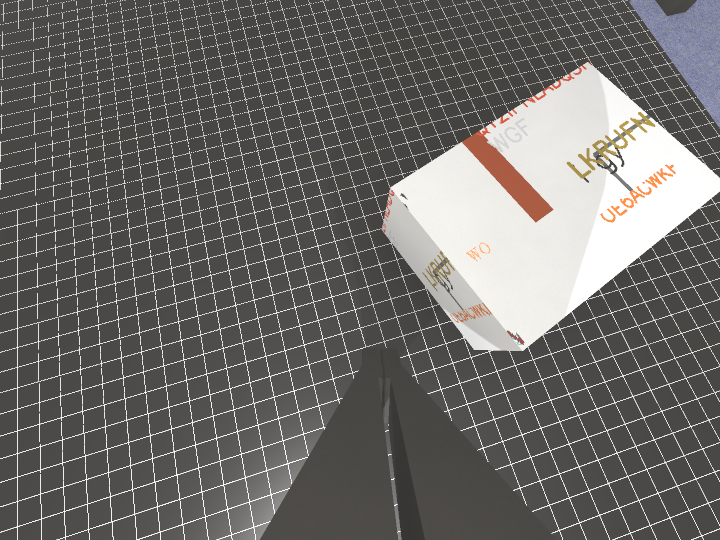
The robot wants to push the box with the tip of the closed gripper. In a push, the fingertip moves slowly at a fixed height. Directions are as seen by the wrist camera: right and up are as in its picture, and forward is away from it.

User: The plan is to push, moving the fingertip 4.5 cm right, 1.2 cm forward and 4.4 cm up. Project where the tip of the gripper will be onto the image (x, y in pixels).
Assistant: (466, 271)

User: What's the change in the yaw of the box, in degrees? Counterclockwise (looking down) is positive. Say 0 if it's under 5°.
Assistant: 0
